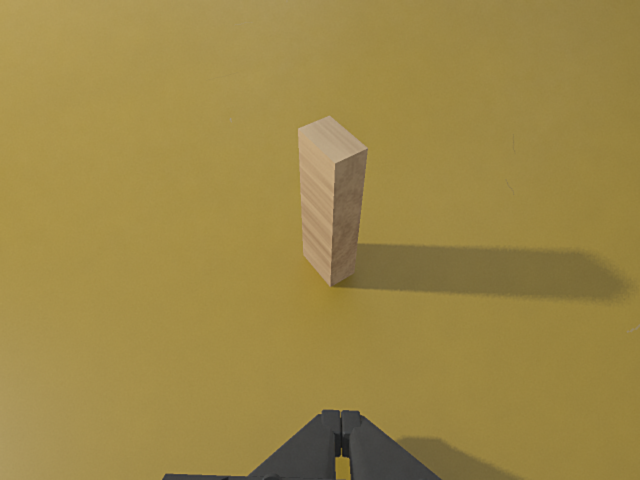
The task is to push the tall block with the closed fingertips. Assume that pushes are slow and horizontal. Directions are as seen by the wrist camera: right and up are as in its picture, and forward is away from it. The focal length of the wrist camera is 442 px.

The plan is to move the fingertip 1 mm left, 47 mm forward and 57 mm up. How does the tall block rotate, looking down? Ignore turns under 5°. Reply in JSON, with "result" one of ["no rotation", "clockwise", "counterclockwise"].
{"result": "no rotation"}

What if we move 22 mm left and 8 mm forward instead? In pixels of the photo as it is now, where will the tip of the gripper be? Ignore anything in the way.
[278, 412]
